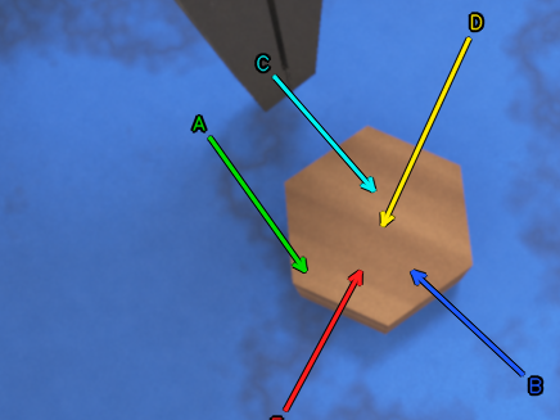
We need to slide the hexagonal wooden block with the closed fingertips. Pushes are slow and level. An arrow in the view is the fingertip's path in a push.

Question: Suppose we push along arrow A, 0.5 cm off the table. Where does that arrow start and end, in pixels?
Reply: From [210, 138] to [304, 270]

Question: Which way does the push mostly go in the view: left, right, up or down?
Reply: down

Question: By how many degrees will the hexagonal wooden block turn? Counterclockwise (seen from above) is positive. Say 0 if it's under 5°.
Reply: 28
